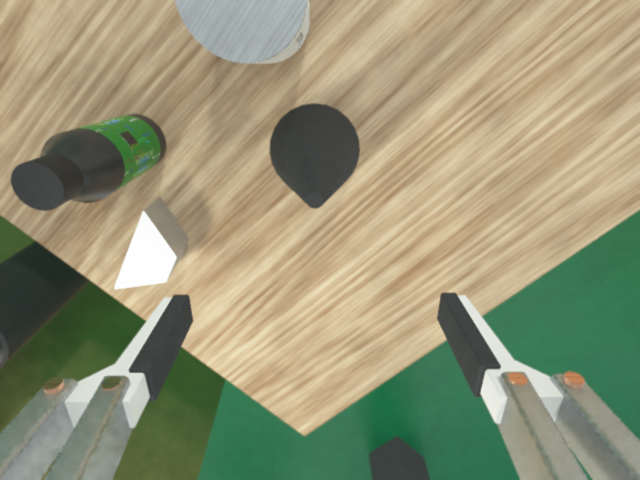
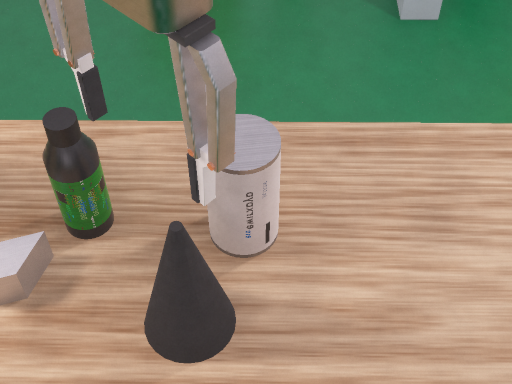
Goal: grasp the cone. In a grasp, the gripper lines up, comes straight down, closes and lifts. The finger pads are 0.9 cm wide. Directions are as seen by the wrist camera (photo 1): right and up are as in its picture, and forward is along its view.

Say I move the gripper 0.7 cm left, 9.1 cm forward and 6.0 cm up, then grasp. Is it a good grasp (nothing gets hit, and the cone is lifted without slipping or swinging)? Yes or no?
Yes

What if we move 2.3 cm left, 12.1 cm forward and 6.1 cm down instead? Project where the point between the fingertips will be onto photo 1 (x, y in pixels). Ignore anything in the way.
[283, 364]

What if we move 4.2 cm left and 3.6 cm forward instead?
[226, 293]

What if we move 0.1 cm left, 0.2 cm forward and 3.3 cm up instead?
[313, 219]

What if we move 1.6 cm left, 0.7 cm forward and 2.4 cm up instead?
[275, 242]

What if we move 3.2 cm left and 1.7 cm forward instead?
[240, 299]

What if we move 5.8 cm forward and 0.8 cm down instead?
[316, 302]

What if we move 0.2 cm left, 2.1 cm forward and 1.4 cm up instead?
[310, 266]

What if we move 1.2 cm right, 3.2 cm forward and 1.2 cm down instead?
[342, 320]
